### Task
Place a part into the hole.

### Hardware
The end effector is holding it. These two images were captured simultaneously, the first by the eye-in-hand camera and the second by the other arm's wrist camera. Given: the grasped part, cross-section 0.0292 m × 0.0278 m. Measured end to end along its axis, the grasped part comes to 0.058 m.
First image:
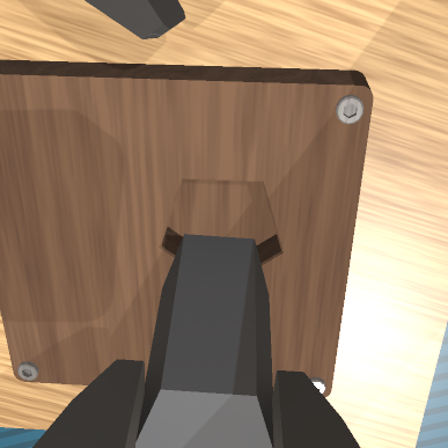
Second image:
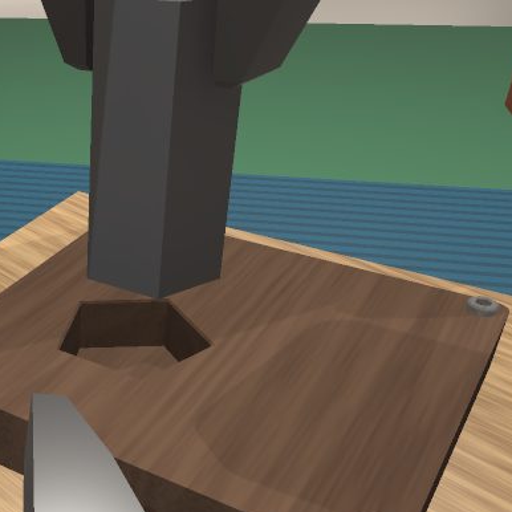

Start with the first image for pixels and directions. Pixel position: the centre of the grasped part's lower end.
(216, 277)
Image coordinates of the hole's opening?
(221, 231)
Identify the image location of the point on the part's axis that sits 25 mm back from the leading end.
(212, 334)
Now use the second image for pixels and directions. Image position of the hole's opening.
(131, 332)
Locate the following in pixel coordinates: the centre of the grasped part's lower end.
(150, 269)
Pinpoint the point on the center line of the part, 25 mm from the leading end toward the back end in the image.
(158, 161)
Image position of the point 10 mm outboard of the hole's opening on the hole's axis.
(134, 295)
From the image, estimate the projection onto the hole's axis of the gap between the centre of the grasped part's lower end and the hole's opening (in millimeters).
13.3
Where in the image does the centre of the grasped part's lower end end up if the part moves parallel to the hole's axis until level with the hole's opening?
(147, 319)
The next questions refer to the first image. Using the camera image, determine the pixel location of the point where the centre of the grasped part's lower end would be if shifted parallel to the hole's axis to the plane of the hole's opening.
(220, 253)
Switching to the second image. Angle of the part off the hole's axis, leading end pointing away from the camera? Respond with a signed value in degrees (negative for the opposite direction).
-4
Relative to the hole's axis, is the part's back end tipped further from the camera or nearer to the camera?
further
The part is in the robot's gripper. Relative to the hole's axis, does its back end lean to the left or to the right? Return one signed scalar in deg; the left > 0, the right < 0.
0
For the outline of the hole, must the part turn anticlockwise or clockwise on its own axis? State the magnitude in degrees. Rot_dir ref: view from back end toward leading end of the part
3° anticlockwise
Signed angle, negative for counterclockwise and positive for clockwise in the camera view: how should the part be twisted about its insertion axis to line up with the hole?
-3°
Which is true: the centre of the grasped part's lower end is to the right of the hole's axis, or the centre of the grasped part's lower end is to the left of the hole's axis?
right
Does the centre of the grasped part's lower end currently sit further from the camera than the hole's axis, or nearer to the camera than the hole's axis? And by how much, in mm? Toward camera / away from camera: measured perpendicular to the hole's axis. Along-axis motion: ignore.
6.2 mm further
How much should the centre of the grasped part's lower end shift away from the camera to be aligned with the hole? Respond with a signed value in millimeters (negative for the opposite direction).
-6.2
